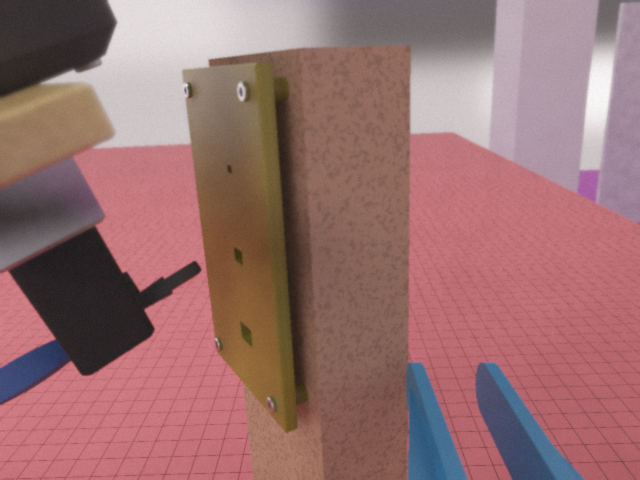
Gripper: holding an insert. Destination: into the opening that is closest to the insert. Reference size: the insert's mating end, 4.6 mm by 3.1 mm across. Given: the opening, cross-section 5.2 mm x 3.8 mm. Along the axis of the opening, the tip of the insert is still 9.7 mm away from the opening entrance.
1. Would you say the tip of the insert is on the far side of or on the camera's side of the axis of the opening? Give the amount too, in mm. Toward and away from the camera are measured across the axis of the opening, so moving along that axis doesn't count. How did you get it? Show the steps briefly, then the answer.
Tip at (198, 266), opening at (238, 256)
Gap along the axis ≈ 9.7 mm
Pushed straight in, it lands at (234, 257)
Its miss has a component of 3.9 px away from the camera
Scale that way ≈ 1.31 px/mm
Offset = 3.9 / 1.31 = 3.0 mm
=> far side, 3.0 mm
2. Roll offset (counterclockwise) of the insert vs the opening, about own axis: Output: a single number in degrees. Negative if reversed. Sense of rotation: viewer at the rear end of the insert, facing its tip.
30
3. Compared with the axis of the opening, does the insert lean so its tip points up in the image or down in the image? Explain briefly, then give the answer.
Tip at (198, 266)
30 mm back along its center line: (86, 335)
If it were straight, that would be at (69, 296)
The difference has a component of 43.0 px down in the image
At about 4.39 px/mm, that's 43.0 / 4.39 = 9.8 mm
Its rear end leans asin(9.8 / 30) = 19° that way, so its tip points up in the image
=> up
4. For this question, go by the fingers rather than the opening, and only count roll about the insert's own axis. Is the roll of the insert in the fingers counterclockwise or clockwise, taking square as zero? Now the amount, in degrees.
counterclockwise, 32 degrees
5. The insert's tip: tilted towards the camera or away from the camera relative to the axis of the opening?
towards
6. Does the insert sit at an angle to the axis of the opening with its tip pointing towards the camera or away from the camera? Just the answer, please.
towards
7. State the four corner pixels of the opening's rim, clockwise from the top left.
(233, 246), (241, 251), (243, 265), (235, 260)
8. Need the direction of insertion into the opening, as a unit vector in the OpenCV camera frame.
[0.85, -0.20, 0.48]
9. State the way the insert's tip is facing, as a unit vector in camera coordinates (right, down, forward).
[0.78, -0.52, 0.34]
